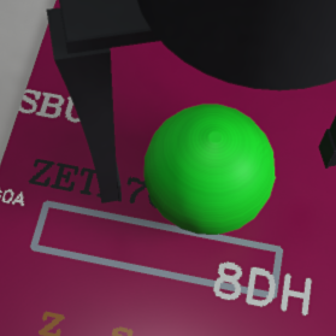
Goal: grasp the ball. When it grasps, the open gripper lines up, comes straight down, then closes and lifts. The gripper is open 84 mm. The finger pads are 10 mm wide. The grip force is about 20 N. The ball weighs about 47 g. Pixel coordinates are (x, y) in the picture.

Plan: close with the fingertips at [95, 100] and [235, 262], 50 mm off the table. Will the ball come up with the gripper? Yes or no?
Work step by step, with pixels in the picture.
Way in: clear.
Between the pads: nothing. They close 6 mm short of it.
Answer: No
